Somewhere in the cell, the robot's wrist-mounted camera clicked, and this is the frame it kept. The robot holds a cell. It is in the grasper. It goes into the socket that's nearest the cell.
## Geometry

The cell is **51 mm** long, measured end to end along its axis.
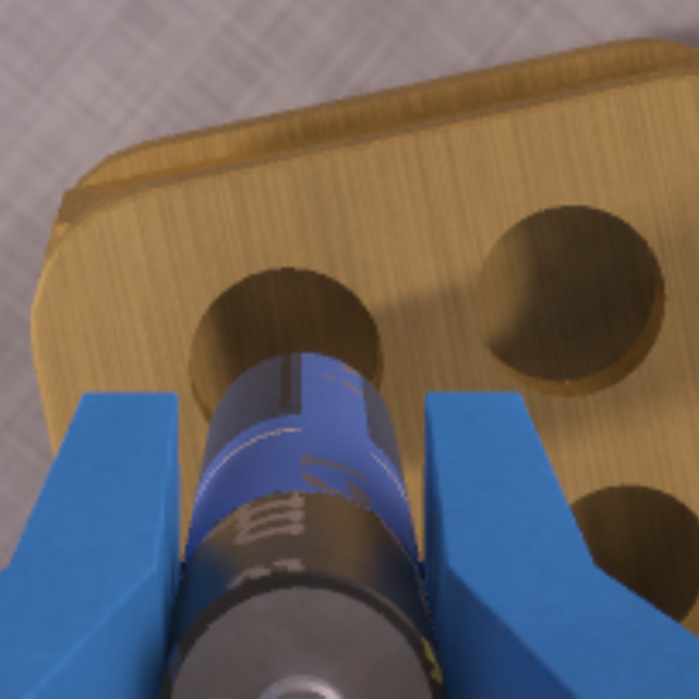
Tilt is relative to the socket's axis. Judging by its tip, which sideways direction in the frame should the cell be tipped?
Left
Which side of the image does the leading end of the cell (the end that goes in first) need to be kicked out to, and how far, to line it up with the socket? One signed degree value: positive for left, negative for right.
2°
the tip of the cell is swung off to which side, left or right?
right
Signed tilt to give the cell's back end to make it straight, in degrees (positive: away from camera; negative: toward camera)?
+8°
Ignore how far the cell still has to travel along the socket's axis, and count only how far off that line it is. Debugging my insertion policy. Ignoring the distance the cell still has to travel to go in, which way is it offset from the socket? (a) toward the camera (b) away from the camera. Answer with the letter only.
b
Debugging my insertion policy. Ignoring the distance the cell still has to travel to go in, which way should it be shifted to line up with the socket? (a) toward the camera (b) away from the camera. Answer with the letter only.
a
